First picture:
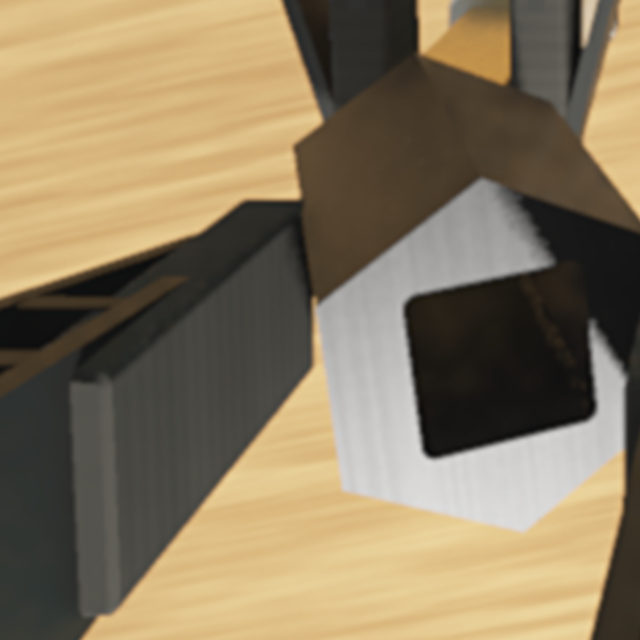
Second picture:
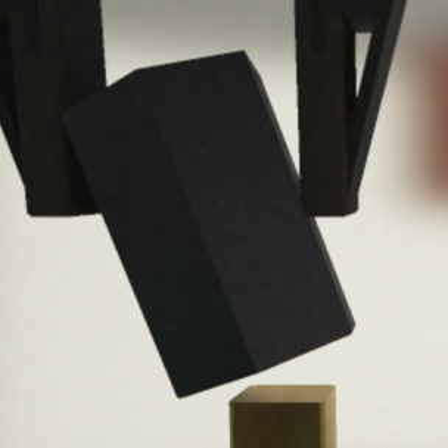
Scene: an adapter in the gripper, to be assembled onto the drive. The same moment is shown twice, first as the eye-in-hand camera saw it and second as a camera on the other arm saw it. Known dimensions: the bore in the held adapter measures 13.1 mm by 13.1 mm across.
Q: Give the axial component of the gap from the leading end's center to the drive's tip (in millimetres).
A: 4.5 mm
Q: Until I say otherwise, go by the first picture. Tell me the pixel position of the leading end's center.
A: (433, 190)
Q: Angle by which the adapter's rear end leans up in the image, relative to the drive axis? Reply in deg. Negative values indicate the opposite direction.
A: -1
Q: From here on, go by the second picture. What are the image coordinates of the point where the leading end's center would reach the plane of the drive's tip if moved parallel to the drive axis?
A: (274, 392)
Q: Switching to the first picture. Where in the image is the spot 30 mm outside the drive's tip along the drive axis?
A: (338, 289)
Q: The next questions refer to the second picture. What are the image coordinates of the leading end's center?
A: (273, 360)
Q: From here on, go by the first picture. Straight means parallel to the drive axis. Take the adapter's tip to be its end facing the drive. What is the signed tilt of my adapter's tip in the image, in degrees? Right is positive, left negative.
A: -20°
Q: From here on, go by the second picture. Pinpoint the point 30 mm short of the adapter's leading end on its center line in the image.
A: (191, 155)
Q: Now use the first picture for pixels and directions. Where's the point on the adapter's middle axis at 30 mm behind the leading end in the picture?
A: (483, 313)
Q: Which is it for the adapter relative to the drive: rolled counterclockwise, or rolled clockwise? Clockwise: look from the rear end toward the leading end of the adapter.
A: counterclockwise
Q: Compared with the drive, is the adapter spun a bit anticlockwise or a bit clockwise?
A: anticlockwise
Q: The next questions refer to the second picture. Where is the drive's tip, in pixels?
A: (284, 393)
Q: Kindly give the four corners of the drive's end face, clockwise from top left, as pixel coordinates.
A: (226, 402), (250, 384), (336, 384), (323, 402)
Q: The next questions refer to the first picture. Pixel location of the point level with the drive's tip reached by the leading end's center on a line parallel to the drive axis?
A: (443, 175)
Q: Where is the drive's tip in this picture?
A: (427, 170)
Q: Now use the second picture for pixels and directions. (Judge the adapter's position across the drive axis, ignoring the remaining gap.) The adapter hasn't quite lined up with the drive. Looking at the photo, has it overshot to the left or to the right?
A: It has overshot to the left.
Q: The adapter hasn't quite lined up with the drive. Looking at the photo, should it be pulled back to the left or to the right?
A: It should be pulled back to the right.
